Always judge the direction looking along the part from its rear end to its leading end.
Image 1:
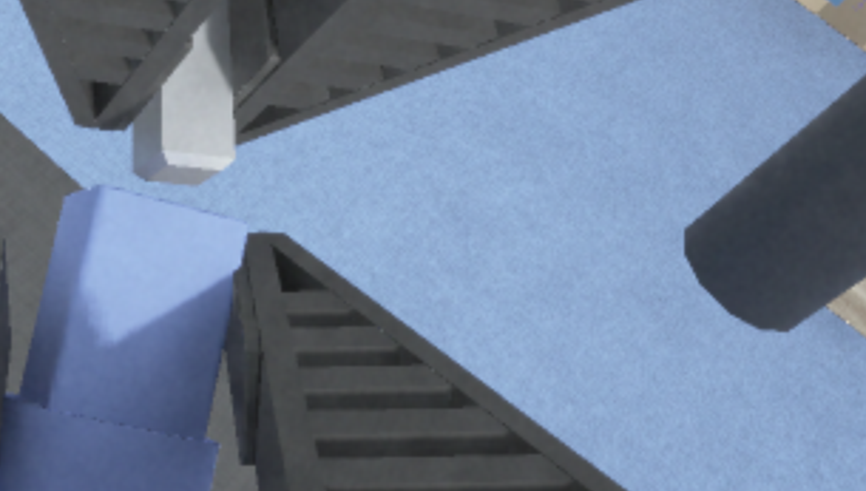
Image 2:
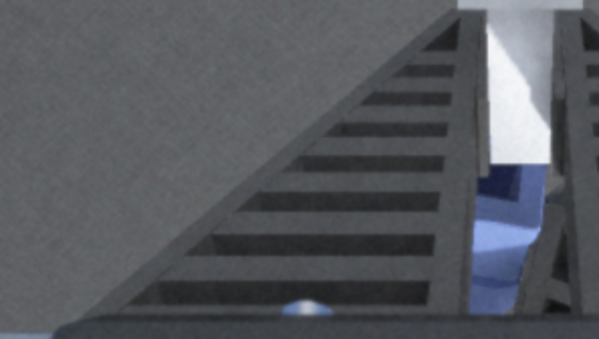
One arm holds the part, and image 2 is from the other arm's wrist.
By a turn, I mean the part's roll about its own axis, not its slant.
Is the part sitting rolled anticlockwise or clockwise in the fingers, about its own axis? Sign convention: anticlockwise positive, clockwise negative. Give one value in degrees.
-15
